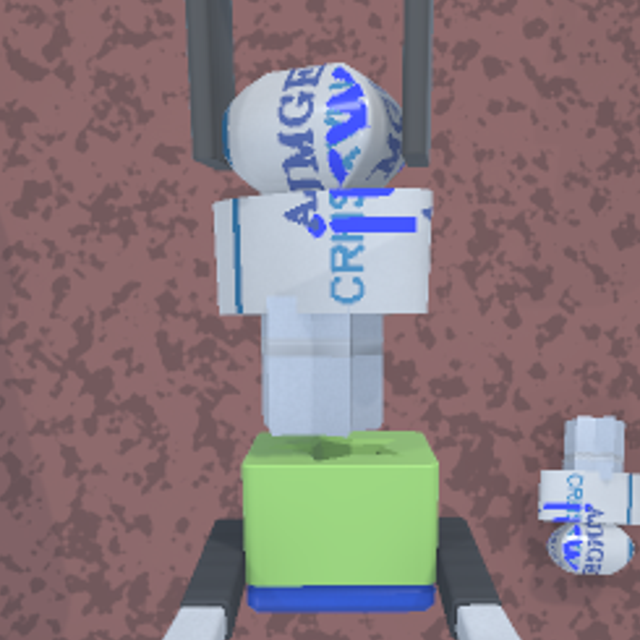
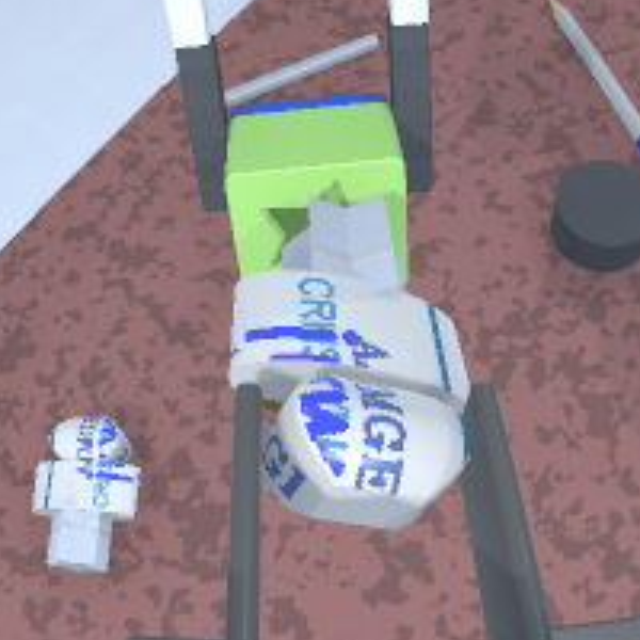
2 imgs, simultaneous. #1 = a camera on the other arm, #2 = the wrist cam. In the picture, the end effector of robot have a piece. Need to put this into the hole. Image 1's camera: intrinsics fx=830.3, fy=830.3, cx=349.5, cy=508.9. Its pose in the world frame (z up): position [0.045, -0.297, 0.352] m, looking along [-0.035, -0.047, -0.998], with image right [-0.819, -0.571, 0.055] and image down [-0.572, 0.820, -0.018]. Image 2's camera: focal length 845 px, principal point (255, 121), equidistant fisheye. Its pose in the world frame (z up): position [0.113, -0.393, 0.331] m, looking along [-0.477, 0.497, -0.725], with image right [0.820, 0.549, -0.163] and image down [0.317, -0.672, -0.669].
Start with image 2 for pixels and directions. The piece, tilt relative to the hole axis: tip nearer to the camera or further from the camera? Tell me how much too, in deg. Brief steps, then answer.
Tip at (341, 233)
50 mm back along its center line: (361, 435)
If it were straight, that would be at (361, 425)
The difference has a component of 10.0 px further from the camera
At about 3.77 px/mm, that's 10.0 / 3.77 = 2.7 mm
Its tail end leans asin(2.7 / 50) = 3° that way, so its tip points nearer to the camera
Final answer: Nearer, 3 deg
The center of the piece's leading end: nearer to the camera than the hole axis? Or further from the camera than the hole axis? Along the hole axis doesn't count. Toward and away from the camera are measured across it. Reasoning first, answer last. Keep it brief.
Image 2: tip at (341, 233), hole at (320, 235)
Image 1: tip at (318, 430), hole at (340, 446)
Let g be the gap along the axis, d the offset away from image 2's camera, and s the offset to the right in image 2
s ≈ 4.3 mm
In image 2 it looks -0.2 mm out along the axis: 0.62 g + 0.78 d - 0.01 s = -0.2
In image 1 it looks 3.2 mm out along the axis: 0.98 g + 0.19 d = 3.2
Solving: g = 3.9 mm, d = -3.3 mm
Final answer: Nearer
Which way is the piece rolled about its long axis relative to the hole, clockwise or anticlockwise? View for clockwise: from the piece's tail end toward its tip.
Clockwise
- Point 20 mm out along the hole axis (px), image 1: (340, 346)
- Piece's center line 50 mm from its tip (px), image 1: (316, 158)
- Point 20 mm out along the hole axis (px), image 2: (326, 300)
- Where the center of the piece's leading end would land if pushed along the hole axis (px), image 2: (339, 221)
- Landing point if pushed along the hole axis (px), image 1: (319, 450)
